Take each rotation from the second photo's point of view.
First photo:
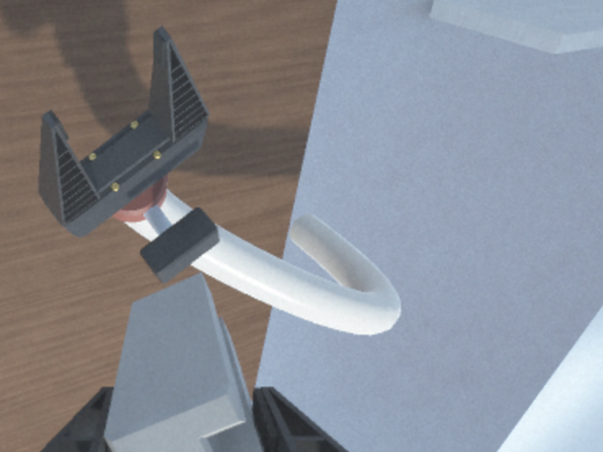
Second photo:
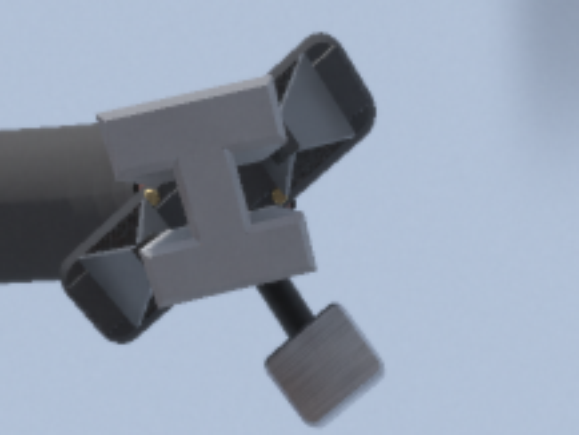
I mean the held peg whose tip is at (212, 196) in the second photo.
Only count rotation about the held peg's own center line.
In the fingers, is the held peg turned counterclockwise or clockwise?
clockwise
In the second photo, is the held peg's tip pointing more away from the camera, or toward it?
toward
